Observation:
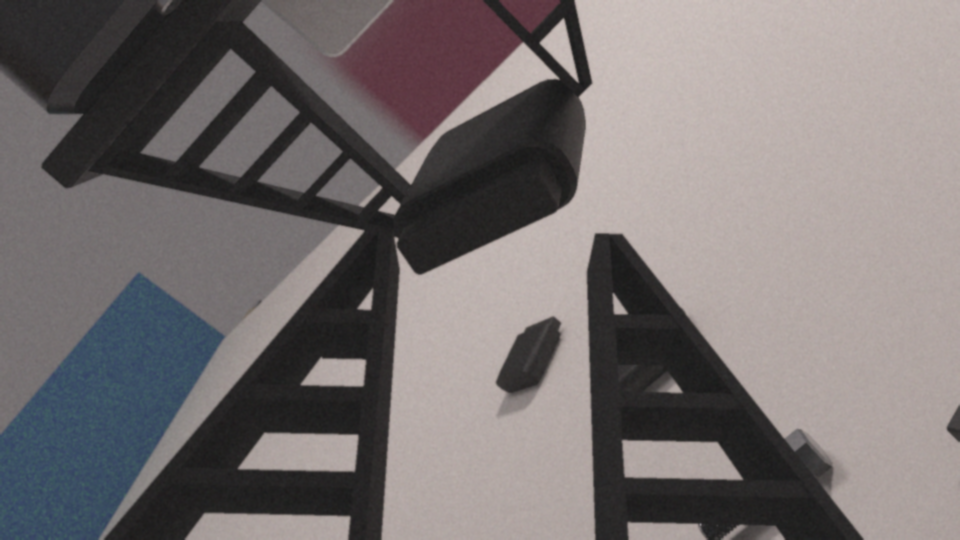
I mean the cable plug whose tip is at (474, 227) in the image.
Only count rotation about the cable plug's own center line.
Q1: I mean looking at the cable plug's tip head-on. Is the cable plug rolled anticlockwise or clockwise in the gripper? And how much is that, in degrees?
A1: clockwise, 15°

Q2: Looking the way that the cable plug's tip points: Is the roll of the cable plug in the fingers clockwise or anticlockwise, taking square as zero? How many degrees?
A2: anticlockwise, 15°
